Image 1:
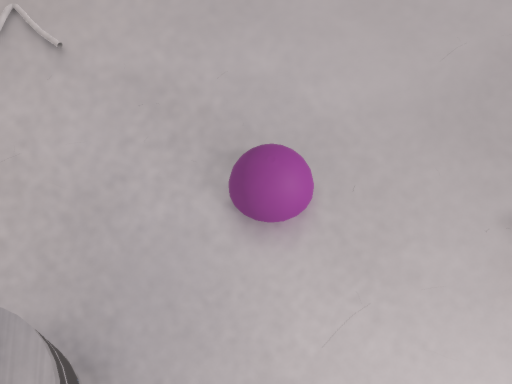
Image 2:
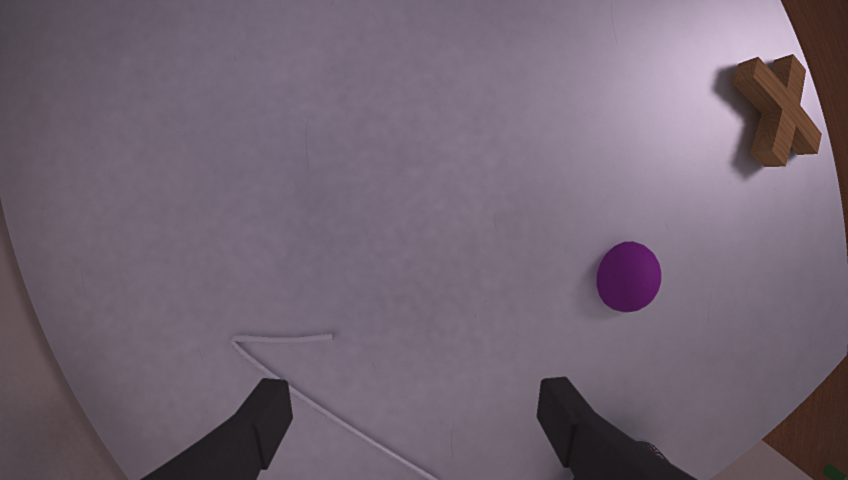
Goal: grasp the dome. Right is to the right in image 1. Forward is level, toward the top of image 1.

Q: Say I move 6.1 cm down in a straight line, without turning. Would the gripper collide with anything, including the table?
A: No.
